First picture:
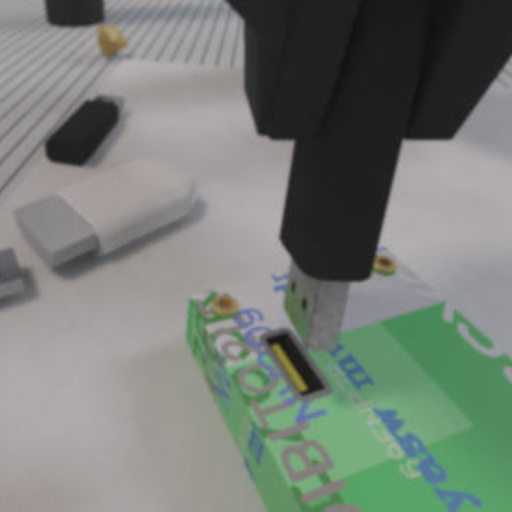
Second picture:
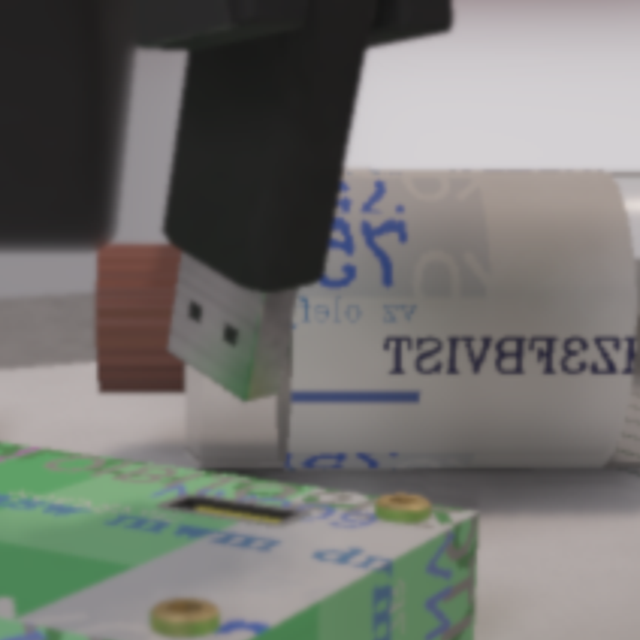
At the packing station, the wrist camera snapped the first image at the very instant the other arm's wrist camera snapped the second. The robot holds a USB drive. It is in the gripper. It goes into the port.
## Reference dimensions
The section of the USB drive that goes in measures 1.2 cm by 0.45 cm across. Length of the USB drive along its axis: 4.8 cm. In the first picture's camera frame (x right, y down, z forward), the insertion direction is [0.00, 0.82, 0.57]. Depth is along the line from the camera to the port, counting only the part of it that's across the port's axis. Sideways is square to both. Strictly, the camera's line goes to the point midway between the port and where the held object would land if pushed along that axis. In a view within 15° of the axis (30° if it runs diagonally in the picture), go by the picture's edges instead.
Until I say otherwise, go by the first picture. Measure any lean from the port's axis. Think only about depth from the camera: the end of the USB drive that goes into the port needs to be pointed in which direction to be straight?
Away from the camera

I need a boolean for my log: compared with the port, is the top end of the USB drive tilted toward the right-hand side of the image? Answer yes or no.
no

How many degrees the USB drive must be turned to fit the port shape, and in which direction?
18° counterclockwise

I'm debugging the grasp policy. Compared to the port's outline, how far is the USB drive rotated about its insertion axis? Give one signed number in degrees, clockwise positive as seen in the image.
18°

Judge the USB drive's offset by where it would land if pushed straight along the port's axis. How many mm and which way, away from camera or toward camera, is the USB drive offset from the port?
3.0 mm toward the camera.

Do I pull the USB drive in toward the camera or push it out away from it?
Push it out away from the camera, 3.0 mm.
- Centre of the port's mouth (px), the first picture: (293, 362)
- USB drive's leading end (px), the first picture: (307, 328)
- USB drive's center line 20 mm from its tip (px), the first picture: (330, 207)
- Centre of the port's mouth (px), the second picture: (233, 509)
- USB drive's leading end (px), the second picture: (222, 373)
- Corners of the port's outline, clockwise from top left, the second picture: (165, 506), (192, 495), (301, 512), (276, 524)
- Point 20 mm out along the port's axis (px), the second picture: (234, 302)
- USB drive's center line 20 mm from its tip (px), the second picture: (254, 176)
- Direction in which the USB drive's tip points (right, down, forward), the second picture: [-0.16, 0.87, 0.47]
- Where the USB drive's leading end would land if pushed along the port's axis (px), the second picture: (221, 502)
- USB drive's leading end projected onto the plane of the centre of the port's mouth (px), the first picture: (292, 376)

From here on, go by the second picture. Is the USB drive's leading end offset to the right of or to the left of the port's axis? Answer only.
Left

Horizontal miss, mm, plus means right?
-1.1 mm

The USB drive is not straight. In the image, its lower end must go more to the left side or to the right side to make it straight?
right

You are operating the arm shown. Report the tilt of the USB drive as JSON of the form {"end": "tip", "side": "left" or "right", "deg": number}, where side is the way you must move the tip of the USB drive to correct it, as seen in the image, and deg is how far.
{"end": "tip", "side": "right", "deg": 8}
